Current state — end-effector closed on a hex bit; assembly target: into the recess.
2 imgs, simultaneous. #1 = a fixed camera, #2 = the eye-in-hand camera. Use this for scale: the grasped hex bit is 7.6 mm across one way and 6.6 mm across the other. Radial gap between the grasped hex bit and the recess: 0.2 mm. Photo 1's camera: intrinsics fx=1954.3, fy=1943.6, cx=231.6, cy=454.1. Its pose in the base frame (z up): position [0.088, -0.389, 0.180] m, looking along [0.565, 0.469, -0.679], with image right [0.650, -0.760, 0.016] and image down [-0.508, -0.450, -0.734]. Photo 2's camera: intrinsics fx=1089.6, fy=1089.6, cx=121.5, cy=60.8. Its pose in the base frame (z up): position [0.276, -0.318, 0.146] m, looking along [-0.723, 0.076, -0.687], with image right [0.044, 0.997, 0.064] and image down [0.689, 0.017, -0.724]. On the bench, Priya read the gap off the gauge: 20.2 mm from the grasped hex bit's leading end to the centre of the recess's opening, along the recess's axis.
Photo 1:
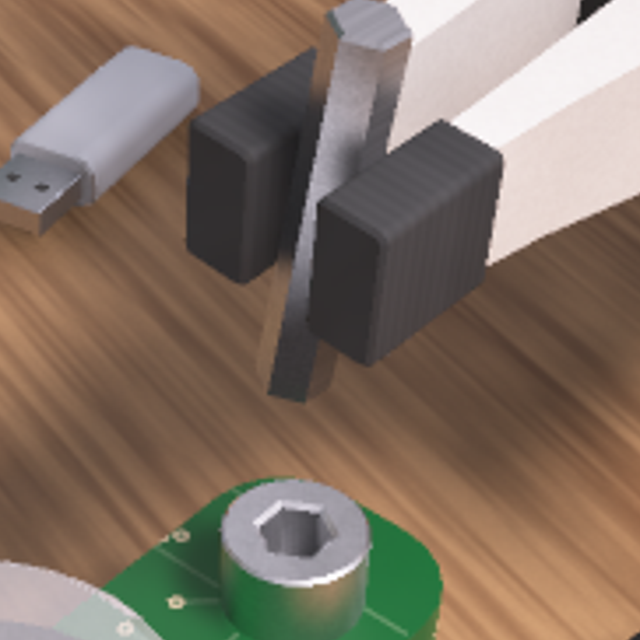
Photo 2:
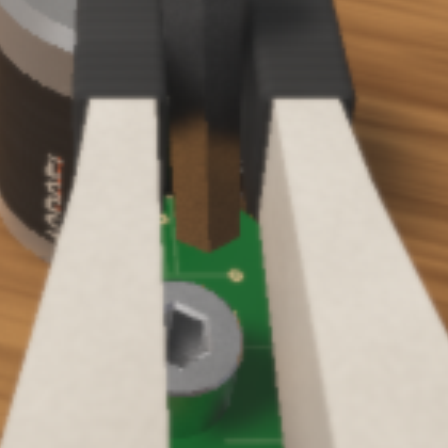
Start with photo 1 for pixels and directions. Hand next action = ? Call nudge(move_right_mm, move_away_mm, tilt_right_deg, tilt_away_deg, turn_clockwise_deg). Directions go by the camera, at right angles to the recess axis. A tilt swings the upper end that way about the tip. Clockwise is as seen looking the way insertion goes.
nudge(1.1, -0.5, -7, 4, -3)

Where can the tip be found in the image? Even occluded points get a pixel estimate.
(292, 380)

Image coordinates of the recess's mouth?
(295, 528)

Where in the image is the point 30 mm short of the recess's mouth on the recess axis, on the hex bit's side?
(308, 306)

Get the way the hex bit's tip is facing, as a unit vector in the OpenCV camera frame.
[-0.13, 0.67, 0.73]

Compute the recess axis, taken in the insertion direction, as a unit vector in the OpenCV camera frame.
[-0.02, 0.73, 0.68]

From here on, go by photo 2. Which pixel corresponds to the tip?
(207, 226)

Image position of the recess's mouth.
(177, 334)

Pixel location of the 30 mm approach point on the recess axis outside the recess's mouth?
(207, 167)

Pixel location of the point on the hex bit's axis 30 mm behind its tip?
(201, 17)

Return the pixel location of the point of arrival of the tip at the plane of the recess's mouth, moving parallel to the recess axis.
(187, 331)

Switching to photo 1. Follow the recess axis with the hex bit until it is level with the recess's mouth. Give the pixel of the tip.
(285, 525)

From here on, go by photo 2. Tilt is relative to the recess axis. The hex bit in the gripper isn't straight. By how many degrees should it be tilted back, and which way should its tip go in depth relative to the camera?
2.6°, tip toward the camera

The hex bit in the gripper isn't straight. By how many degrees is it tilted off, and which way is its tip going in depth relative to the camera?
2.6°, tip away from the camera
